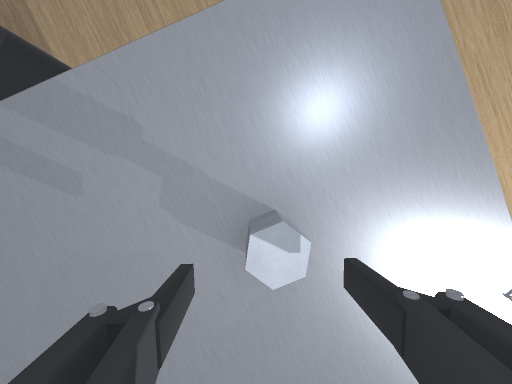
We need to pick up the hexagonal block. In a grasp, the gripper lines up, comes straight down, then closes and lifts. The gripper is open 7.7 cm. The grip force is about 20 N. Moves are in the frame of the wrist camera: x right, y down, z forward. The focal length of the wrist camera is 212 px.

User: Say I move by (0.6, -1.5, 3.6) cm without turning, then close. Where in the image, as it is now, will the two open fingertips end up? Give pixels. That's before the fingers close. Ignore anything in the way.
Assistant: (218, 234) and (330, 231)

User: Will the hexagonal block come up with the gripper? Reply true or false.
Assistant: true
